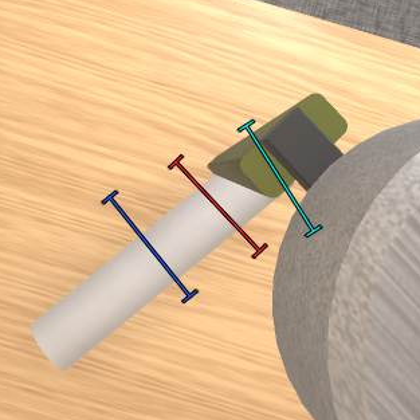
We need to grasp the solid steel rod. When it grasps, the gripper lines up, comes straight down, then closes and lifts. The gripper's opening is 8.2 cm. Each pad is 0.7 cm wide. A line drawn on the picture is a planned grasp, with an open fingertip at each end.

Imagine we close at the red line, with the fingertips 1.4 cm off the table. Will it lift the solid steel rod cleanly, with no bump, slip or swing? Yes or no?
No
